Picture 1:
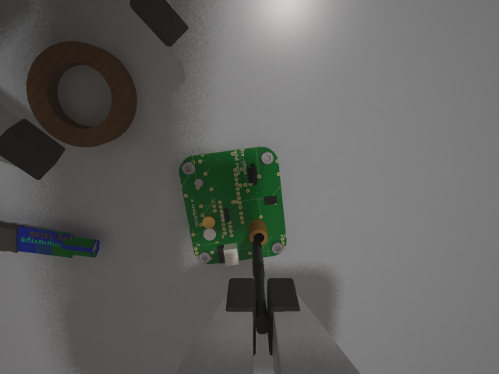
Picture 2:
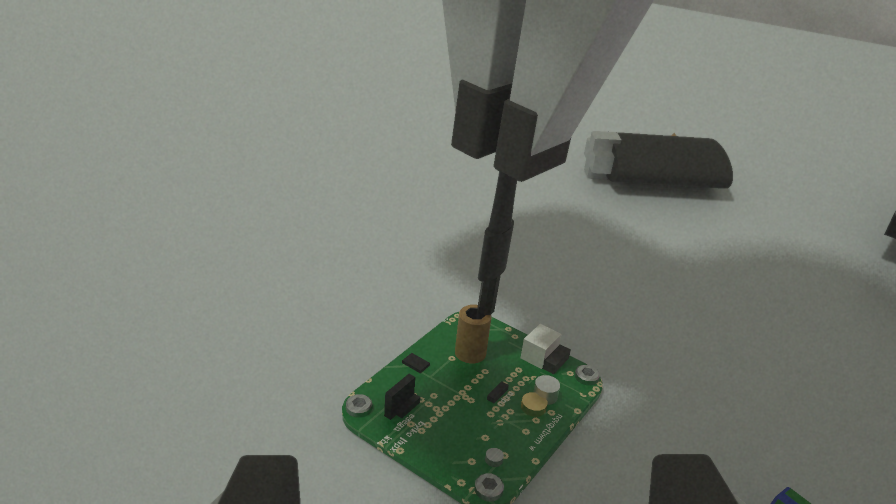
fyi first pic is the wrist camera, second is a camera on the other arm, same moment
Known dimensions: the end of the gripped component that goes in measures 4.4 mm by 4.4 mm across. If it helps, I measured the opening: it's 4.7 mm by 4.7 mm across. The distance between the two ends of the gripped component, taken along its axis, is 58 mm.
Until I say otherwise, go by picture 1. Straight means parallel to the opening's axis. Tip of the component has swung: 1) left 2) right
2
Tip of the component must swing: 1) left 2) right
1
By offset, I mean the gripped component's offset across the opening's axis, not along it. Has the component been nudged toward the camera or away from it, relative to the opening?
Away from it
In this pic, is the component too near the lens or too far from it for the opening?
Too far
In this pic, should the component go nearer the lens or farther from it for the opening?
Nearer
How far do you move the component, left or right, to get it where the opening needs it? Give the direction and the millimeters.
1.4 mm right
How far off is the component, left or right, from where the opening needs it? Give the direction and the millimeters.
1.4 mm left
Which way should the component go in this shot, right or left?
It should go right.
